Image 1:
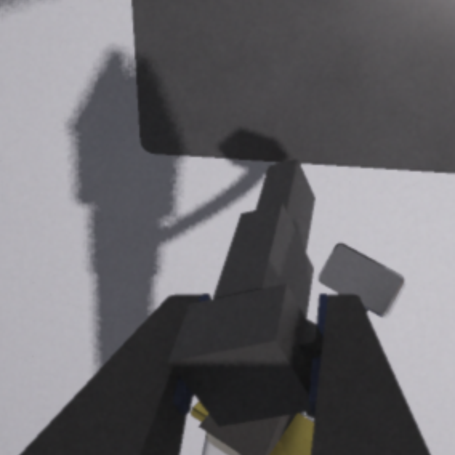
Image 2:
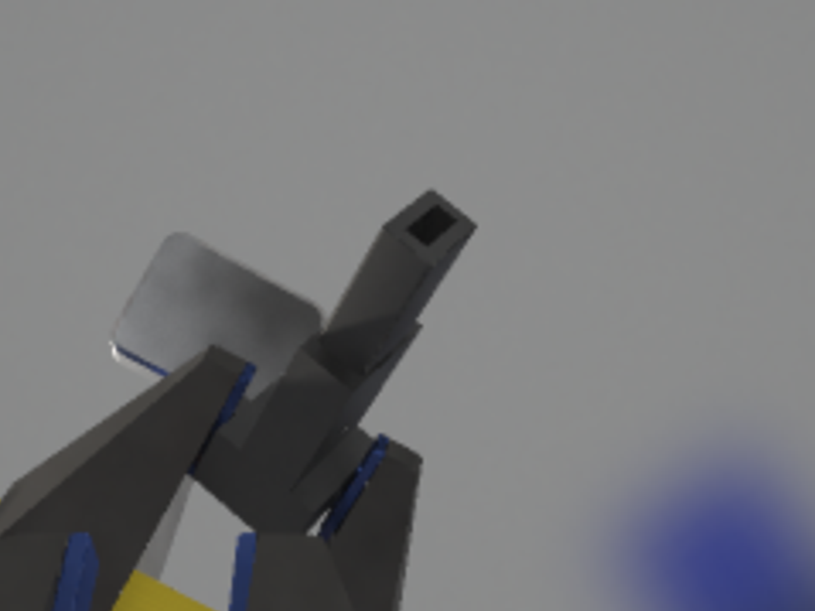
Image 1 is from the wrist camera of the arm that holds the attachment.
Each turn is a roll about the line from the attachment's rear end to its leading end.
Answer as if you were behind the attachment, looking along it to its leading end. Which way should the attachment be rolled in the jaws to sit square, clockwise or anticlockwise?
Clockwise
